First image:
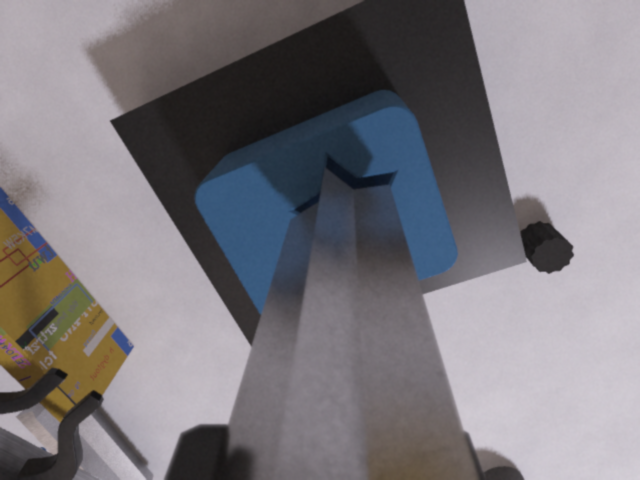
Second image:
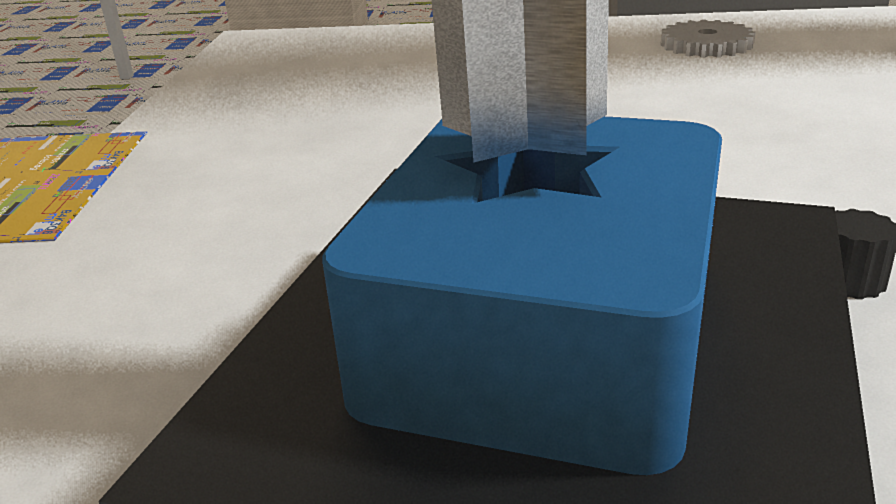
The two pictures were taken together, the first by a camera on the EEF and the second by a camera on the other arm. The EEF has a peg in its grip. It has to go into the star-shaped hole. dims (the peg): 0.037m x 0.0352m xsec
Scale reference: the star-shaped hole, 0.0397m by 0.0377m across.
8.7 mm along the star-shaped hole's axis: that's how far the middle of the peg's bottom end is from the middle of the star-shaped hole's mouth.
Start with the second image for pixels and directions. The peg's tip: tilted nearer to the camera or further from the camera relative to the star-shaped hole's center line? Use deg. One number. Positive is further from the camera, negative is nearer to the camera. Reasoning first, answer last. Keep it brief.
If it were straight, the peg would be seen about 68° from end-on
It's seen about 68° from end-on
Its tail end leans 68 - 68 = 0°
=> 0
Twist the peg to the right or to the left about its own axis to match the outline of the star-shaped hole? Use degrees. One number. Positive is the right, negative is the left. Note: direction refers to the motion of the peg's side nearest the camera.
1
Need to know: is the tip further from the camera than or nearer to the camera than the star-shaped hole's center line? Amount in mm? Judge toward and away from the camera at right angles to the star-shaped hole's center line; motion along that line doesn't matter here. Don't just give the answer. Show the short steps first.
The second image: tip at (525, 130), star-shaped hole at (529, 163)
The first image: tip at (344, 217), star-shaped hole at (348, 207)
Let g be the gap along the axis, d the offset away from the second image's camera, and s the offset to the right in the second image
s ≈ -0.8 mm
In the second image it looks 7.4 mm out along the axis: 0.91 g + 0.41 d = 7.4
In the first image it looks -1.6 mm across the axis (right is positive): 0.84 d + 0.54 s = -1.6
Solving: g = 8.8 mm, d = -1.4 mm
=> nearer, 1.4 mm
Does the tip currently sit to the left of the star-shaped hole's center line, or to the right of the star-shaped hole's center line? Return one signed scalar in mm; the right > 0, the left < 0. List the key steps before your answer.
Tip at (525, 130), star-shaped hole at (529, 163)
Gap along the axis ≈ 8.7 mm
Pushed straight in, it lands at (526, 166)
Its miss has a component of 3.4 px to the left
Scale that way ≈ 4.46 px/mm
Offset = 3.4 / 4.46 = 0.8 mm
=> -0.8
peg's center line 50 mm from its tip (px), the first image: (344, 295)
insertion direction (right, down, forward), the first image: [0.04, -0.45, 0.89]
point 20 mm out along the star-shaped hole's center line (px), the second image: (528, 78)
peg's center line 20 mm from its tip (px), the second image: (522, 39)
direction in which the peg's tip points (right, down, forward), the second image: [0.08, 0.87, 0.49]
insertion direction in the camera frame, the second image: [0.06, 0.86, 0.50]
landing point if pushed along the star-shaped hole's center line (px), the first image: (344, 207)
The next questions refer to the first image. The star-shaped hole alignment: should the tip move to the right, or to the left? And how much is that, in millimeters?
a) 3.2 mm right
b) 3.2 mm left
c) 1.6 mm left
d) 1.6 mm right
d
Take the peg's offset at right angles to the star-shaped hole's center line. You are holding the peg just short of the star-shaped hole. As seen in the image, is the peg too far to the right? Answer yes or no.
No
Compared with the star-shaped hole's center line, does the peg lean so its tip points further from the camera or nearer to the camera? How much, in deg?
further, 1°
